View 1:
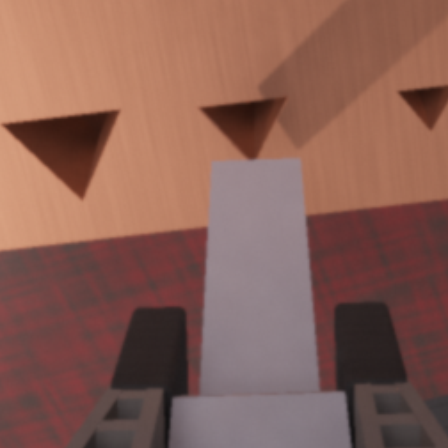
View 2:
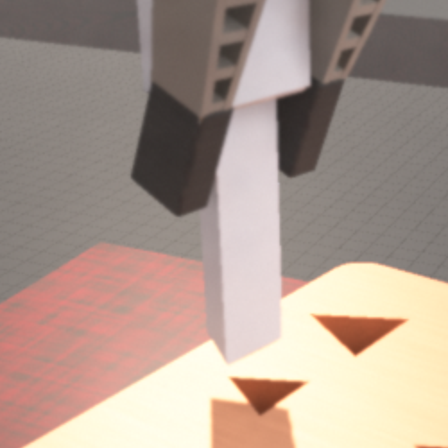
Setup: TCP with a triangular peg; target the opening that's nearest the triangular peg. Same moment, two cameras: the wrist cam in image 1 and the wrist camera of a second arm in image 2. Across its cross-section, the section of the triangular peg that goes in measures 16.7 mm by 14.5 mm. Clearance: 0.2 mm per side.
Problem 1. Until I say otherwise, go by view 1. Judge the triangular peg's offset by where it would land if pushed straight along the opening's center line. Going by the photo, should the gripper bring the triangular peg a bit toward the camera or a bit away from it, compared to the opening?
A bit toward the camera, 6.1 mm.

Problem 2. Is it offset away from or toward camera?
Away

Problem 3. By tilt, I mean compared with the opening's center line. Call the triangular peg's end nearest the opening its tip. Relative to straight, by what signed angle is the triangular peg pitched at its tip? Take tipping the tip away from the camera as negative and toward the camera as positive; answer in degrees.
+2°

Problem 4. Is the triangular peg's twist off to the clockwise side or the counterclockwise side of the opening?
clockwise

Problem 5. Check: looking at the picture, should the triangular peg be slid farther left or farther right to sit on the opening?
Farther left
